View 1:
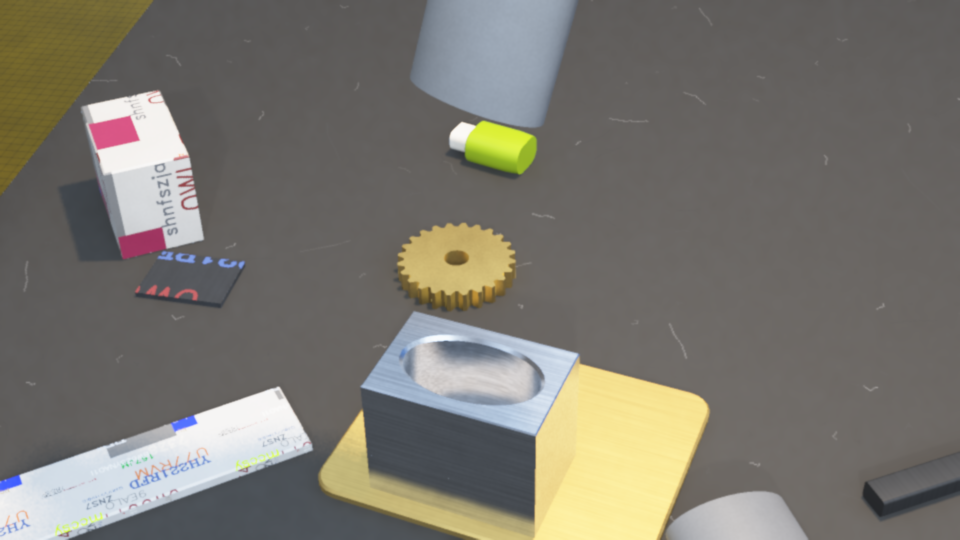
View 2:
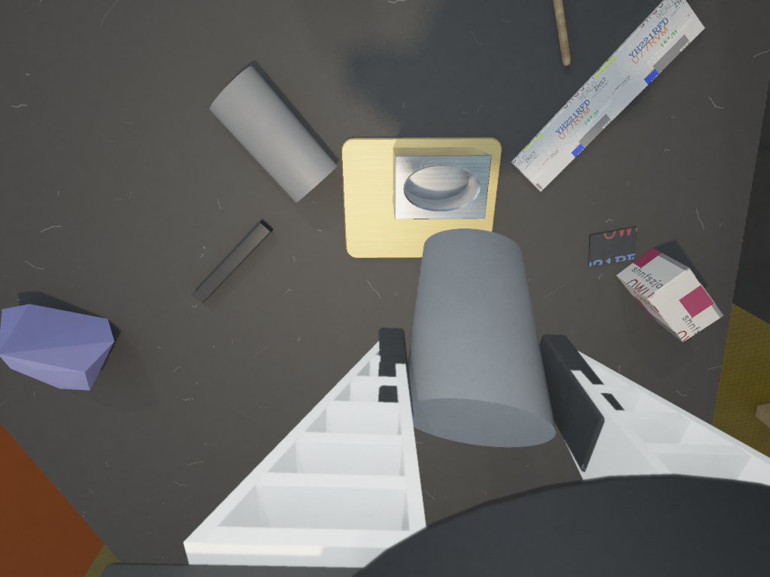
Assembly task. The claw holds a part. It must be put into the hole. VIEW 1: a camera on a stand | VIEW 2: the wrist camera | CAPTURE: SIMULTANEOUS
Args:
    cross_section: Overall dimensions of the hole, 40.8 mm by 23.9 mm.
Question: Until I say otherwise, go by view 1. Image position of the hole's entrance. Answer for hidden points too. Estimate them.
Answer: (471, 369)

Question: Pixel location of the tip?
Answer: (476, 99)

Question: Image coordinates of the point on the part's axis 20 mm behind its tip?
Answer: (495, 21)

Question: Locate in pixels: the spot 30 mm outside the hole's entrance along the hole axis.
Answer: (469, 285)

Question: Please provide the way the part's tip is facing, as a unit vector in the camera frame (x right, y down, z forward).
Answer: [-0.24, 0.86, 0.45]

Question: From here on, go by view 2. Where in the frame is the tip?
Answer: (472, 251)

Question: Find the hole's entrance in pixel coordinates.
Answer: (441, 188)

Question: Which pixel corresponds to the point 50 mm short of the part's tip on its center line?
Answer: (474, 355)

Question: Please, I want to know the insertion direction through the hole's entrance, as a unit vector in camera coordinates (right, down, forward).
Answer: [-0.01, -0.43, 0.90]

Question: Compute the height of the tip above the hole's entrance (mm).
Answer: 83.4 mm

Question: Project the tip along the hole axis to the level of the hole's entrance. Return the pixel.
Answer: (440, 199)

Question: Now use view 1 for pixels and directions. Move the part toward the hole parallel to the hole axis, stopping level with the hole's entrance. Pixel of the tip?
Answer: (481, 355)

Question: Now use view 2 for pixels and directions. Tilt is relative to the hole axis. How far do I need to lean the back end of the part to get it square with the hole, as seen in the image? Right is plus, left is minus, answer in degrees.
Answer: 9°

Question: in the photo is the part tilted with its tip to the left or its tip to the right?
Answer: right

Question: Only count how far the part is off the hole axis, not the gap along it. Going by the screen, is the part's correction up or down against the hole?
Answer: The correction is up on the screen.

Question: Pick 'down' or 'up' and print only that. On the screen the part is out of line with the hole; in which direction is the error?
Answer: down

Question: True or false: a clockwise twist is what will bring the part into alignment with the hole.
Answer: False

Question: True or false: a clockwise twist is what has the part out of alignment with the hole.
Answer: True

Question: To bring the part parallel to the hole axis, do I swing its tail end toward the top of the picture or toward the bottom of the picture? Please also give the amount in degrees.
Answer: Up, 15°

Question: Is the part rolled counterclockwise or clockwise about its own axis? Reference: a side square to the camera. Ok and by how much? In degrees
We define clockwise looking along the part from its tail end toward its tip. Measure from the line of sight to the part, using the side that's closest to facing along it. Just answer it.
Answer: Clockwise, 11°

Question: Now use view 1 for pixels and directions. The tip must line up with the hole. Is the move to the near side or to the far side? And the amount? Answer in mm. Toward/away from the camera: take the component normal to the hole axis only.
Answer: Near side, 5.6 mm

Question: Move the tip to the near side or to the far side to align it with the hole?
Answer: Near side
